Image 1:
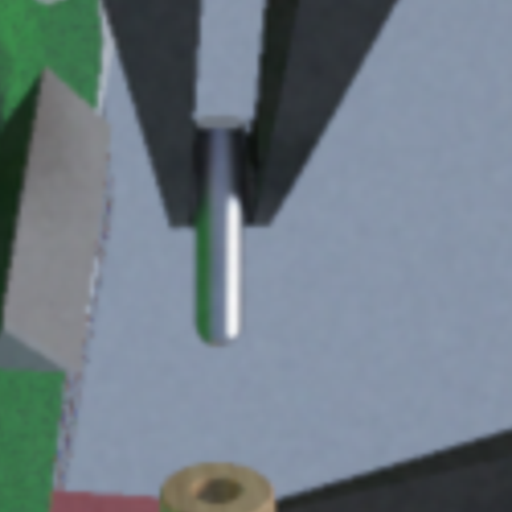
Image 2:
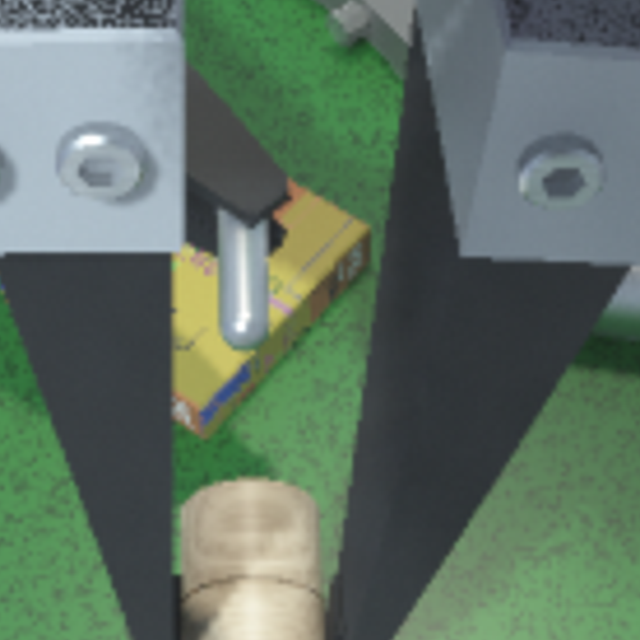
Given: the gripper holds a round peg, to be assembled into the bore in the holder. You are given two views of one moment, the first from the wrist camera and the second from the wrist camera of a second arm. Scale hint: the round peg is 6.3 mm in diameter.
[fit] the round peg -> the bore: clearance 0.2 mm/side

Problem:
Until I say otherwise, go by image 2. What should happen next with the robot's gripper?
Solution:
It's lined up and straight, so guide it straight in.
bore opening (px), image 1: (216, 489)
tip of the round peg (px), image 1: (219, 345)
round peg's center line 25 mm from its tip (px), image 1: (219, 160)
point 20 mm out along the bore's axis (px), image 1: (218, 358)
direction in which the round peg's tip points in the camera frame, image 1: [0.01, 0.94, 0.34]
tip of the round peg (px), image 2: (245, 347)
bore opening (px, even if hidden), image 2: (250, 510)
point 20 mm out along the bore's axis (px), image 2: (246, 362)
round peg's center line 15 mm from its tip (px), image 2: (242, 249)
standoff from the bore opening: 22 mm
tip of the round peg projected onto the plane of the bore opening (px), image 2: (249, 509)
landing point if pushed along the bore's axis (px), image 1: (217, 490)
